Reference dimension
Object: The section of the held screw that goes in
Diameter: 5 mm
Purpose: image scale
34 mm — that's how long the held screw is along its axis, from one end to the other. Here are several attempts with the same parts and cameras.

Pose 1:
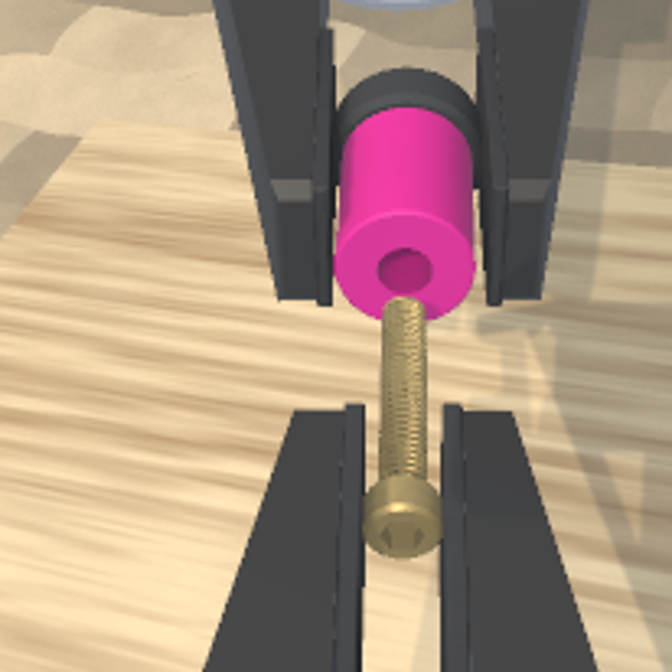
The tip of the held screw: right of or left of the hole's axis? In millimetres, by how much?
0 mm
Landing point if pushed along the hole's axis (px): (405,256)
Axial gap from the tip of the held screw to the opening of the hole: 10 mm

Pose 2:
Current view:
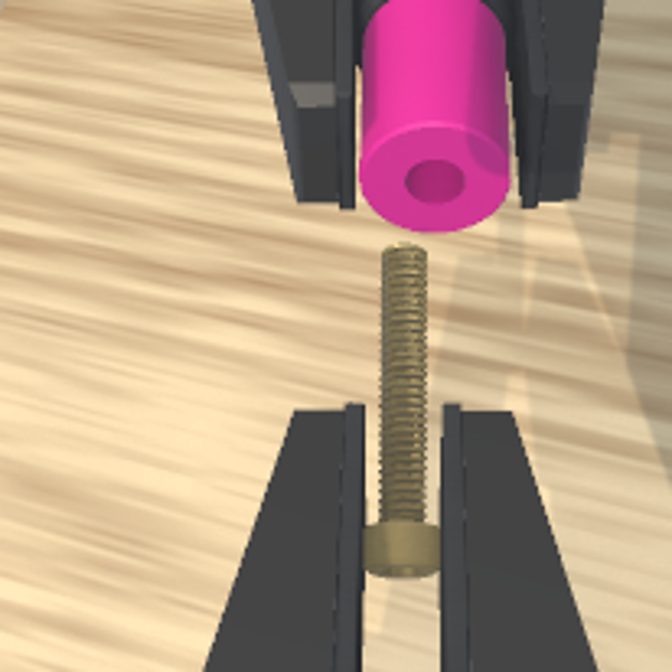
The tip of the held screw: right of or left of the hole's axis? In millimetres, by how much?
Left, 3 mm
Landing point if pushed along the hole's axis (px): (404,180)
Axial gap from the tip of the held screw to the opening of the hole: 11 mm

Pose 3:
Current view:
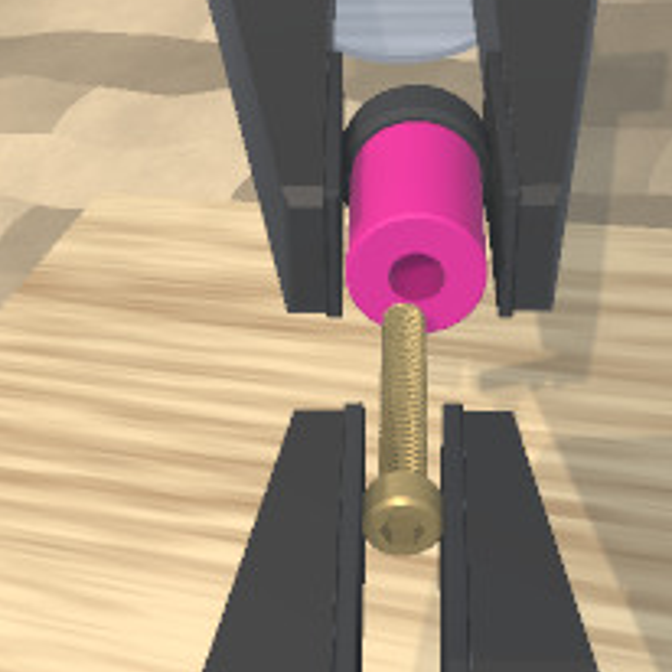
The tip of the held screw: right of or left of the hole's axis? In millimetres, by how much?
Left, 1 mm
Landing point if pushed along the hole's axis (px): (404,276)
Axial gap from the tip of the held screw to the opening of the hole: 9 mm

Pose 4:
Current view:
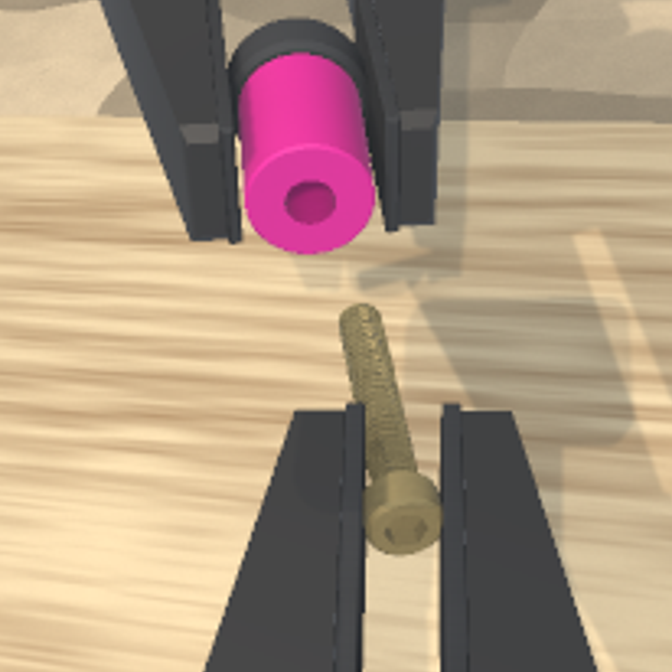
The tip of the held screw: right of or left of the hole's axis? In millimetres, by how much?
Right, 4 mm
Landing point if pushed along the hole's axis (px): (338,171)
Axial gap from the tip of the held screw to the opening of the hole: 29 mm

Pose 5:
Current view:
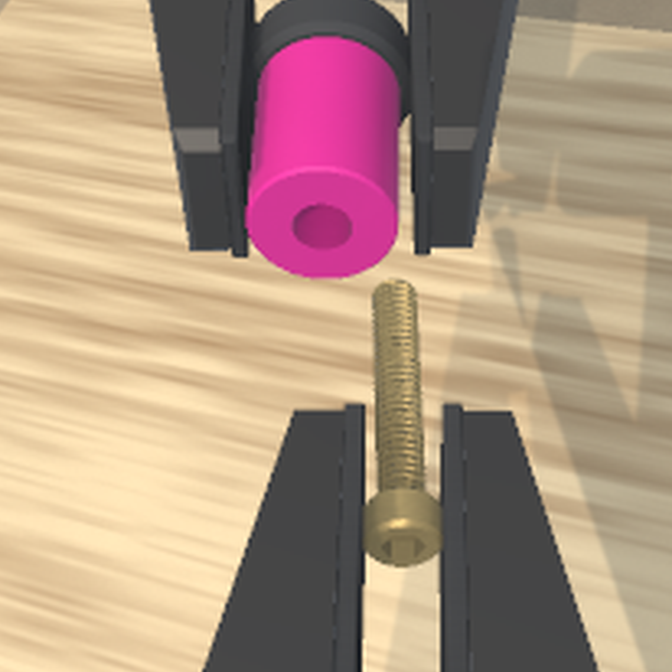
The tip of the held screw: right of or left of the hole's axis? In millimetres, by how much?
Right, 8 mm
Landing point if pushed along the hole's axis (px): (394,266)
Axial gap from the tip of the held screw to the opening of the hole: 4 mm

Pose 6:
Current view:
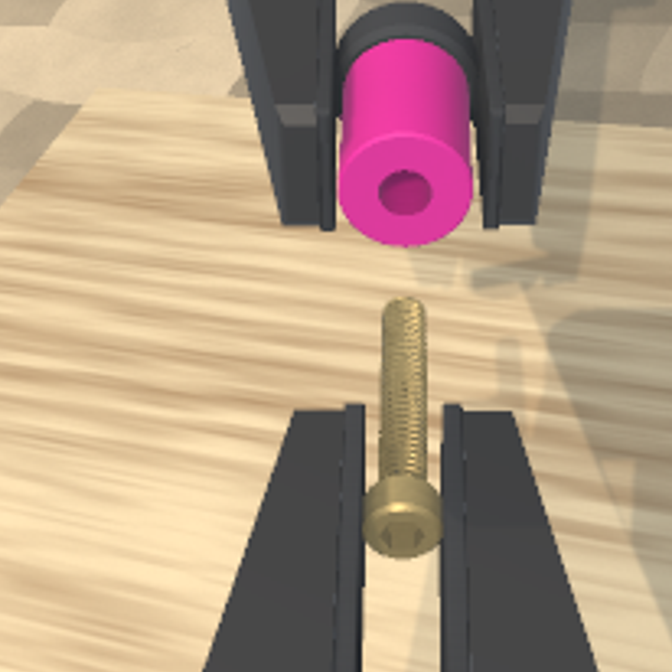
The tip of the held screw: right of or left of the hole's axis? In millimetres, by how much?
0 mm
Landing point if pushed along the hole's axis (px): (405,193)
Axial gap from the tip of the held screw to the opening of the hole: 23 mm

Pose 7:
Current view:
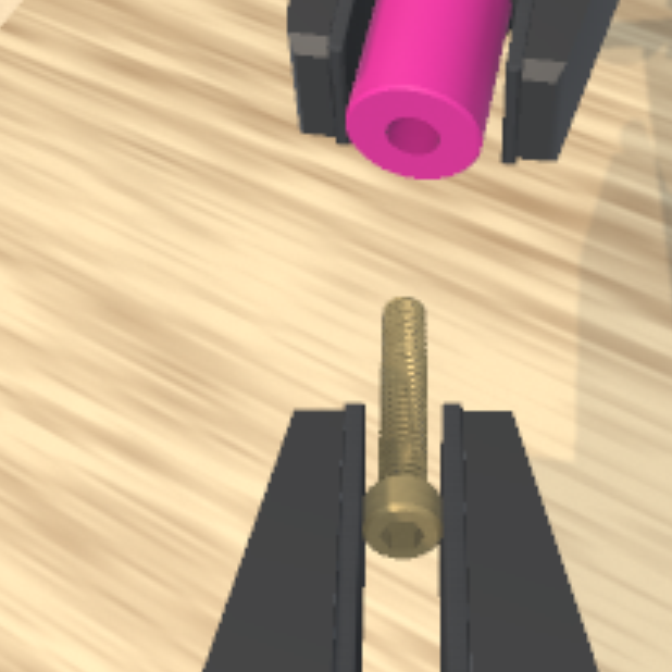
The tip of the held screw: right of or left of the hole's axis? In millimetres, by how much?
Right, 4 mm
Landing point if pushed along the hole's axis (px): (443,139)
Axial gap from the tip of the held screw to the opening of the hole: 25 mm

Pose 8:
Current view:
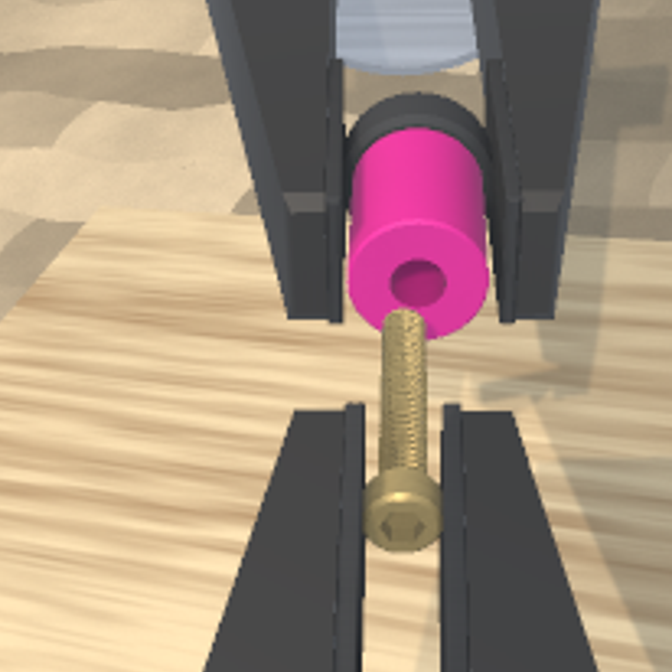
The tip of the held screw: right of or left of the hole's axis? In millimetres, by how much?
Left, 2 mm
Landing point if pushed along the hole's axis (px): (404,287)
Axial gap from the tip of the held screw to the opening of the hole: 8 mm
